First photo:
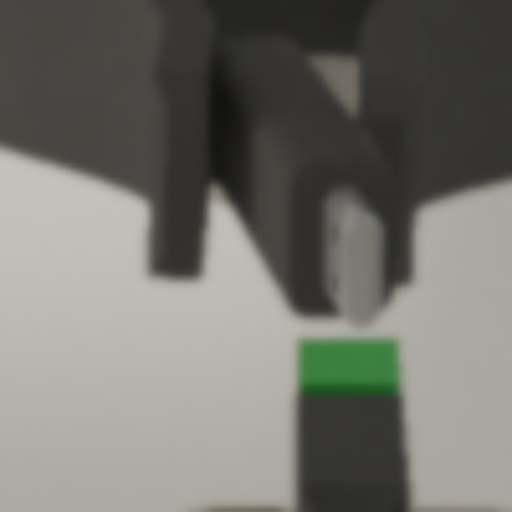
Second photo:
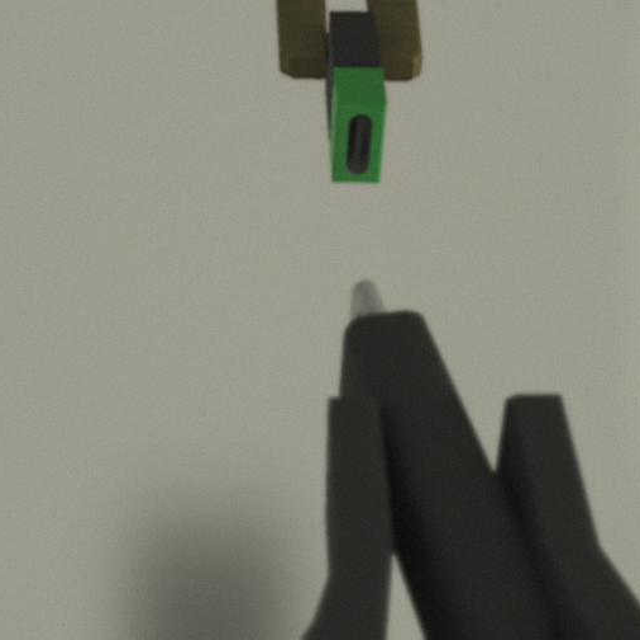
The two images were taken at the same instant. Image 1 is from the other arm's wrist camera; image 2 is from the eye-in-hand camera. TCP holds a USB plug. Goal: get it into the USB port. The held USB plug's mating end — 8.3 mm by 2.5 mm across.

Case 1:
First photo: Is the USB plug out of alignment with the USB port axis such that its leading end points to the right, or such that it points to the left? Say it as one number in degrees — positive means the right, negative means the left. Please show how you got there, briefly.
Leading end at (363, 273)
30 mm back along its center line: (280, 149)
If it were straight, that would be at (356, 150)
The difference has a component of 75.8 px to the left
At about 12.93 px/mm, that's 75.8 / 12.93 = 5.9 mm
Its tail end leans asin(5.9 / 30) = 11° that way, so its leading end points to the right
Answer: 11
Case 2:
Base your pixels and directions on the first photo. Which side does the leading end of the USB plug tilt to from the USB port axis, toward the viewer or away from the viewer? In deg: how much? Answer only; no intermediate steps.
Away, 1 degree
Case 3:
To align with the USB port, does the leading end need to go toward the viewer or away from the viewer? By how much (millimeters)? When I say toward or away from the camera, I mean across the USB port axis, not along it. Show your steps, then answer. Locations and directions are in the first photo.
The first photo: leading end at (363, 273), USB port at (346, 430)
The second photo: leading end at (361, 309), USB port at (359, 144)
Let g be the gap along the axis, d the offset away from the first photo's camera, and s the offset to the right in the first photo
s ≈ 1.5 mm
In the first photo it looks 10.6 mm out along the axis: 0.36 g - 0.93 d + 0.01 s = 10.6
In the second photo it looks 16.6 mm out along the axis: 0.56 g + 0.81 d - 0.17 s = 16.6
Solving: g = 29.8 mm, d = 0.2 mm
Answer: Toward, 0.2 mm
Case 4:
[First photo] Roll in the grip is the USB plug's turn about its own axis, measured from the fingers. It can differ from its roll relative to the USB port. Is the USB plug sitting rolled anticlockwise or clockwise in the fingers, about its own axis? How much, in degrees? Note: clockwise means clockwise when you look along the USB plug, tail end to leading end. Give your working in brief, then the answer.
Across its leading end, its midline runs from (345, 274) to (381, 272)
Square in the fingers, that would run from (345, 273) to (381, 272)
So it's rolled about 2° clockwise
Answer: Clockwise, 2 degrees
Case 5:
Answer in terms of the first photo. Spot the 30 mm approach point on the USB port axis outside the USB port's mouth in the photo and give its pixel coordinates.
(341, 268)
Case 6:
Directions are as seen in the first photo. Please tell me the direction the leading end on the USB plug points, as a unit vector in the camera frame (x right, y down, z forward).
[0.21, 0.28, -0.94]
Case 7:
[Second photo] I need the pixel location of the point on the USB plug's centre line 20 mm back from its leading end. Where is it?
(418, 451)
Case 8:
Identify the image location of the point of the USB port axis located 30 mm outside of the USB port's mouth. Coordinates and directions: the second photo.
(376, 309)
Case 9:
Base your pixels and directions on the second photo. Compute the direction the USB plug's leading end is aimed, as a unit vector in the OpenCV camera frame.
[-0.21, -0.62, 0.76]
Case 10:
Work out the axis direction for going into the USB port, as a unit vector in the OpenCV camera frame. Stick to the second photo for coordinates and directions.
[-0.01, -0.64, 0.77]
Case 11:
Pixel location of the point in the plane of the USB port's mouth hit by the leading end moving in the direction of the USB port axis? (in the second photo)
(346, 146)
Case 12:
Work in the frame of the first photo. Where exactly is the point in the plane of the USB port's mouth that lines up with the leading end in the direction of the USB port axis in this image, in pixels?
(373, 434)
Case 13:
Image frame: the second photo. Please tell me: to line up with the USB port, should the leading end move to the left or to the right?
Right
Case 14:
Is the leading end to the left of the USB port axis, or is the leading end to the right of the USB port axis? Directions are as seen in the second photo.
Left
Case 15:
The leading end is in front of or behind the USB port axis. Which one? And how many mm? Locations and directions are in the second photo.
0.0 mm
